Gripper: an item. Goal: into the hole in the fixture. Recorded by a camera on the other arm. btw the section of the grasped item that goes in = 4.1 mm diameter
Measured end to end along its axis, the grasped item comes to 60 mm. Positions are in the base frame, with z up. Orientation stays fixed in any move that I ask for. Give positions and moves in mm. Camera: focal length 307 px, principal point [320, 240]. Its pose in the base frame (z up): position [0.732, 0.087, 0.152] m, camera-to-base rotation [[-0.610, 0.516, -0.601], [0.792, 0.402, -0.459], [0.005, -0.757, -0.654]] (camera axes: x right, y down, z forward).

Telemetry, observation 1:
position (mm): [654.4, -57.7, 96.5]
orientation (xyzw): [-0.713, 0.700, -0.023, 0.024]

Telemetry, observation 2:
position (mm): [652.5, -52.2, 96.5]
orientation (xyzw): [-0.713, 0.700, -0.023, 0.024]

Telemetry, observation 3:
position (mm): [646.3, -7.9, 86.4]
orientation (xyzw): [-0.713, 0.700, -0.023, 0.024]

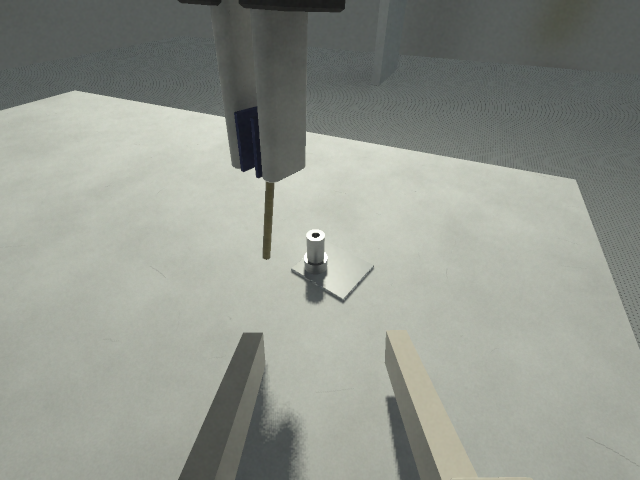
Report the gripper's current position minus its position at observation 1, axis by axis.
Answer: [-8.1, 49.8, -10.1]

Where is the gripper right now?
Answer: [646.3, -7.9, 86.4]
